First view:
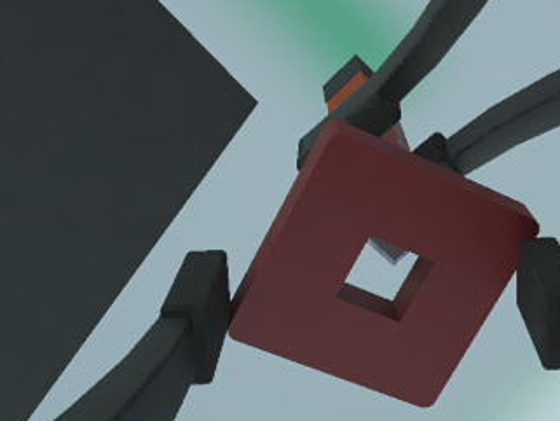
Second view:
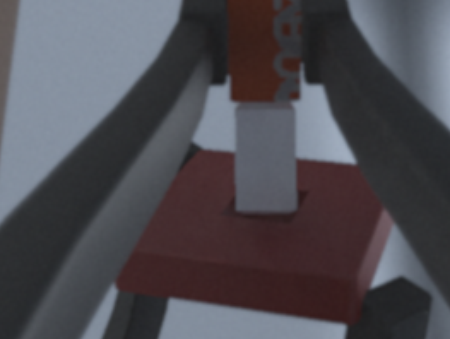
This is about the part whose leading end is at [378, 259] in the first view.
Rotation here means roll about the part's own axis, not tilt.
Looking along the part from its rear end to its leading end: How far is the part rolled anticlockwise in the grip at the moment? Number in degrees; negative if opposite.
-30.0
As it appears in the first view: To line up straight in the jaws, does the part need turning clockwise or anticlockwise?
Anticlockwise
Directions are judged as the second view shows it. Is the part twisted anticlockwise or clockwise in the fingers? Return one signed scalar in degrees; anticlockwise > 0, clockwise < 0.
30.0
